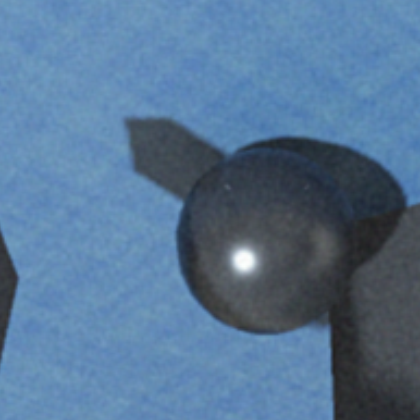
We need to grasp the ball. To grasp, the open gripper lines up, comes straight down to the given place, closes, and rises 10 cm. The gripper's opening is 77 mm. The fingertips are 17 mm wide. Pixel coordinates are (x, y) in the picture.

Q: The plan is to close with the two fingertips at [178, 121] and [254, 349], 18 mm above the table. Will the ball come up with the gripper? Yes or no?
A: Yes
